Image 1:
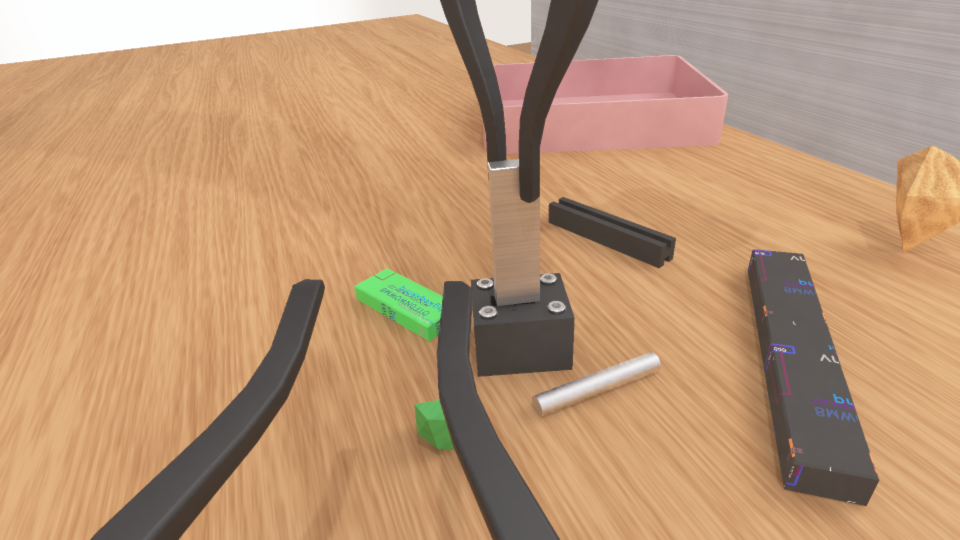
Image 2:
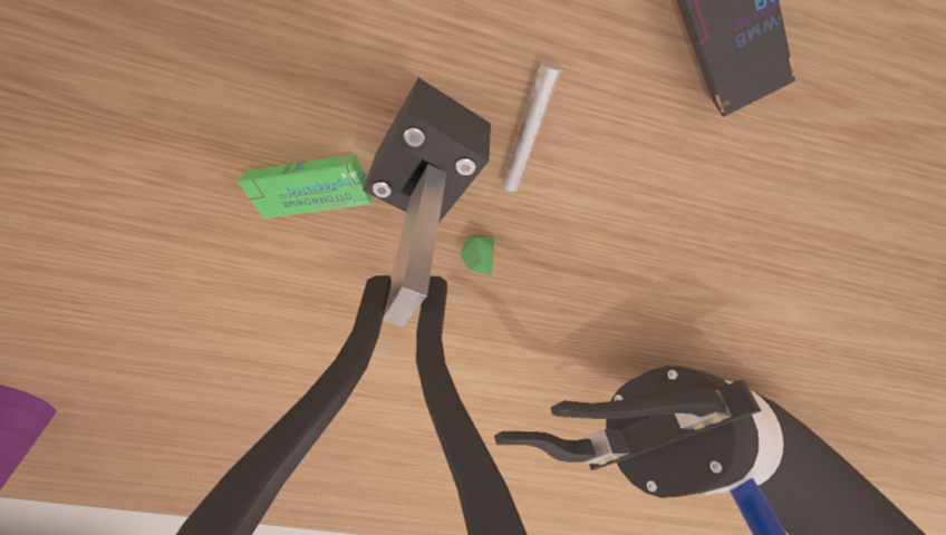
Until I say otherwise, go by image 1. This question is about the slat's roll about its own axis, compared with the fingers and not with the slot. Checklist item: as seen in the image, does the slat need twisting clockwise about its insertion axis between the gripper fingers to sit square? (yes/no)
No

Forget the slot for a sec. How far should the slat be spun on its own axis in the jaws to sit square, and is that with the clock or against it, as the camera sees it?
31 degrees against the clock

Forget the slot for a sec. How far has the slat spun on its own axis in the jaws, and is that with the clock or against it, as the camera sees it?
31 degrees with the clock

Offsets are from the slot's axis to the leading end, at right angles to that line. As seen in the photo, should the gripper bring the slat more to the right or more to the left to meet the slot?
It should bring it more to the left.

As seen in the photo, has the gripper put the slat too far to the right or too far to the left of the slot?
It has put it too far to the right.

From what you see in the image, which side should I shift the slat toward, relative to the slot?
The left

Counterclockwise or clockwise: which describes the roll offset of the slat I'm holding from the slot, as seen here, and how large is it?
Counterclockwise, 5°.

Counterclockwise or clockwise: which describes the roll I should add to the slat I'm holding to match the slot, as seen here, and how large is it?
Clockwise, 5°.

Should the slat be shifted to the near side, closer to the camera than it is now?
No

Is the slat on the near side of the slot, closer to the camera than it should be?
Yes

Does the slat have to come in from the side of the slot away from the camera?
No
